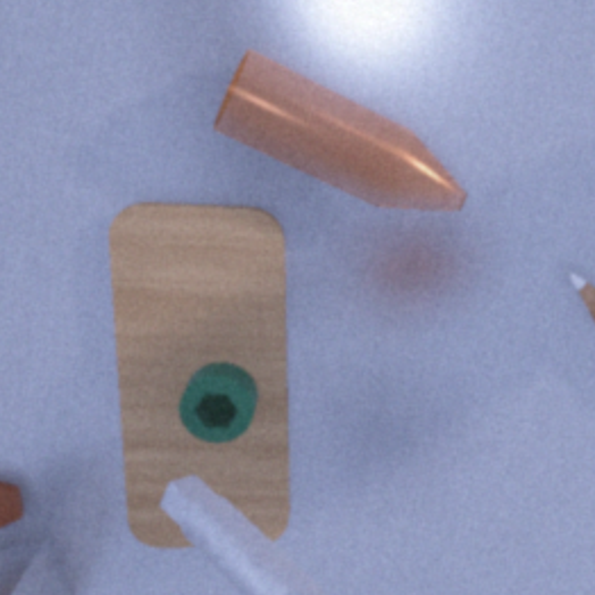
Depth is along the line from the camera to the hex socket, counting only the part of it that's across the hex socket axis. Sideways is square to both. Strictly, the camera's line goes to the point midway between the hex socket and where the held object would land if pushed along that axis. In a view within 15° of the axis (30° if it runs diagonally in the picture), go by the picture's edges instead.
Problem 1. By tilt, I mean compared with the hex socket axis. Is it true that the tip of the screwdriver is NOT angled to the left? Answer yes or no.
no
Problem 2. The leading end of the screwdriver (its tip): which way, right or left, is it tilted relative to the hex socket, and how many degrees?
Left, 28°
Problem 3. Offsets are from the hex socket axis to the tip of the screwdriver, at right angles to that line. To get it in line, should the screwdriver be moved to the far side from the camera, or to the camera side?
To the far side from the camera, 1.5 mm.
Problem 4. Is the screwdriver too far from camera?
No
